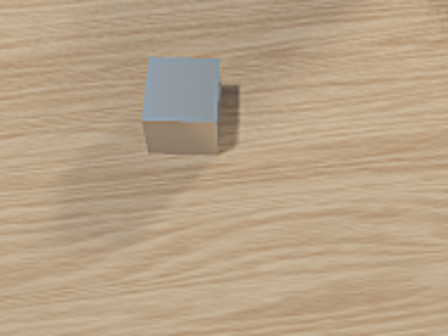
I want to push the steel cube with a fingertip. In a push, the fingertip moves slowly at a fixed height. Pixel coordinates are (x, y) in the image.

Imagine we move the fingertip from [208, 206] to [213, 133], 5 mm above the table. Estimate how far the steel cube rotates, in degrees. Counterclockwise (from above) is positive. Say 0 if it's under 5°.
17

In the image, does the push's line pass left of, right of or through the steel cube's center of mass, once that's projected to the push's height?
Right of it

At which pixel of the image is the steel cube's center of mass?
[183, 106]

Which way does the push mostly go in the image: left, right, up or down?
up
